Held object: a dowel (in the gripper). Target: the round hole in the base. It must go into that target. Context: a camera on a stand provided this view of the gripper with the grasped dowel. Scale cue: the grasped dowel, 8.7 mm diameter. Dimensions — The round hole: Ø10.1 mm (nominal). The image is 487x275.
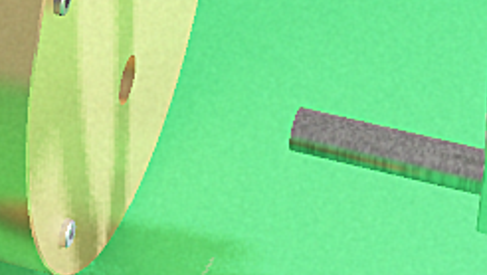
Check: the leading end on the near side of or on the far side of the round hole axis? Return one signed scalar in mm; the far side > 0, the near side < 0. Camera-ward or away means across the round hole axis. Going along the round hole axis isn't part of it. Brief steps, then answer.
Leading end at (295, 128), round hole at (127, 79)
Gap along the axis ≈ 33.5 mm
Pushed straight in, it lands at (129, 90)
Its miss has a component of 4.7 px to the far side
Scale that way ≈ 1.23 px/mm
Offset = 4.7 / 1.23 = 3.8 mm
Final answer: +3.8
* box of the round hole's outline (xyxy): [119, 54, 135, 105]
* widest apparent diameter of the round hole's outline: 52 px
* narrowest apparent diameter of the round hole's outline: 12 px
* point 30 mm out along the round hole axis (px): (277, 113)
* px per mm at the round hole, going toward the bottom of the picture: 5.2
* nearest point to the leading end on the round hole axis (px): (294, 118)
